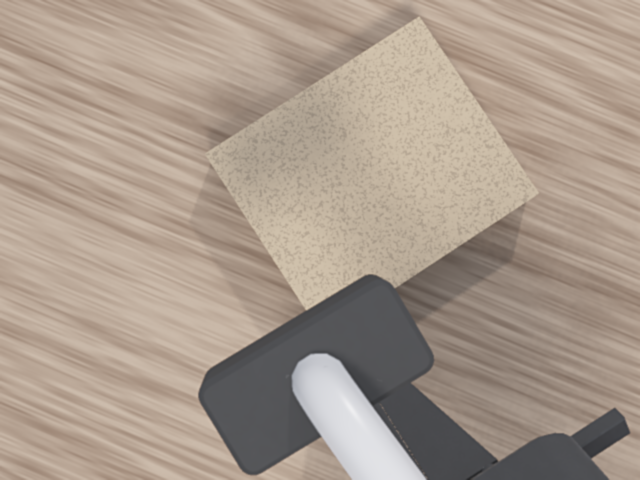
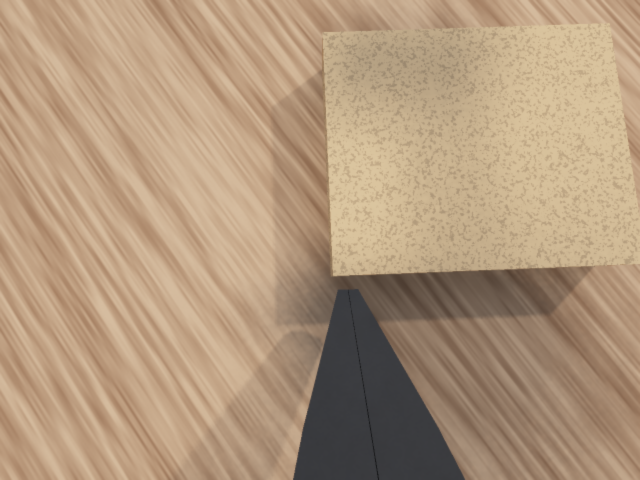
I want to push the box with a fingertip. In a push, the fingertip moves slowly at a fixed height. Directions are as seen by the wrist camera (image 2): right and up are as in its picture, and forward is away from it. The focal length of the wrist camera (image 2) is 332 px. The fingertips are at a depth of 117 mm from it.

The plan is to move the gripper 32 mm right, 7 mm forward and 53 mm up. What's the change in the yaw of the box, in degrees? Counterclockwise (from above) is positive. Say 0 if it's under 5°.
-18

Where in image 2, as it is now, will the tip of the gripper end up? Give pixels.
(430, 155)

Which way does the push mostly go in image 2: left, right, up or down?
up

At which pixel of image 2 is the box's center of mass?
(464, 154)

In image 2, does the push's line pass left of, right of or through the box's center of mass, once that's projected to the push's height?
Left of it

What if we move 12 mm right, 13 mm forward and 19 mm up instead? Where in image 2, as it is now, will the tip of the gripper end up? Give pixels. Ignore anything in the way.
(374, 247)

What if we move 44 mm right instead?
(471, 302)
